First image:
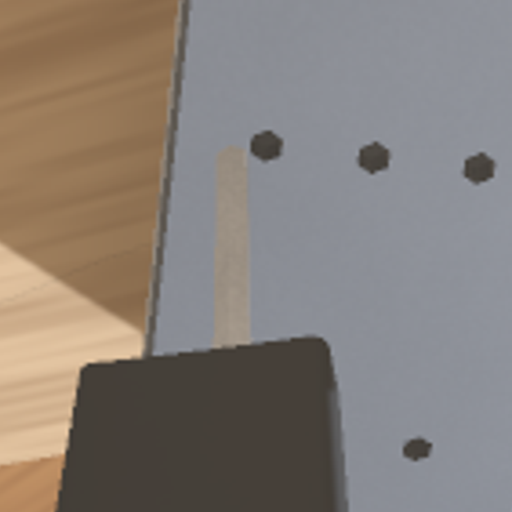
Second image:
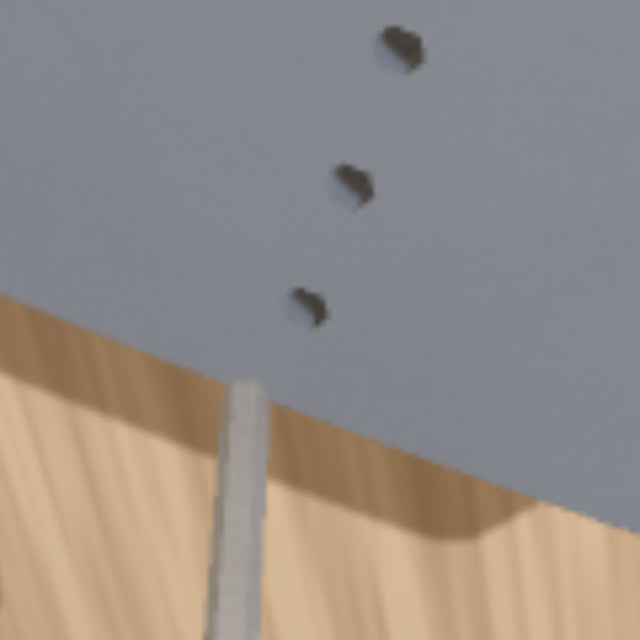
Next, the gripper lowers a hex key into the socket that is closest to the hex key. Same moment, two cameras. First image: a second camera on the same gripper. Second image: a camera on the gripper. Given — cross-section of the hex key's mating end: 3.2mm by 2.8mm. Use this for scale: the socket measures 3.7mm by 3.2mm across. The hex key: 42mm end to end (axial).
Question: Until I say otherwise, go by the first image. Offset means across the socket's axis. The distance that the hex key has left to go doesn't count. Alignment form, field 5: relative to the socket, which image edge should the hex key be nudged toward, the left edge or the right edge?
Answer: Right edge
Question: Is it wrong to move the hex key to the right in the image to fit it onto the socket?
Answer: No
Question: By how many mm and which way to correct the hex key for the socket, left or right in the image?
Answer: 3.2 mm right
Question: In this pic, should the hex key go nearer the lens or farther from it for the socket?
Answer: Farther
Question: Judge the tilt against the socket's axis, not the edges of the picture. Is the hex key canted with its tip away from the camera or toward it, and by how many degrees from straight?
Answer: Tip toward the camera, 13°
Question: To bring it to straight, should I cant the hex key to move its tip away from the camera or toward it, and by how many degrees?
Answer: Tip away from the camera, 13°
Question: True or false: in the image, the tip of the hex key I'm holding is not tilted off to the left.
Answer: False
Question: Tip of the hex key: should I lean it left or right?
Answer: Right.
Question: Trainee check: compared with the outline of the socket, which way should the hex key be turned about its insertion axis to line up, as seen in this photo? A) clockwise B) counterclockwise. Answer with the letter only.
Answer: A
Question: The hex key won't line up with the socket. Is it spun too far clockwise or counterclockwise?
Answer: It's spun 17° too far counterclockwise.
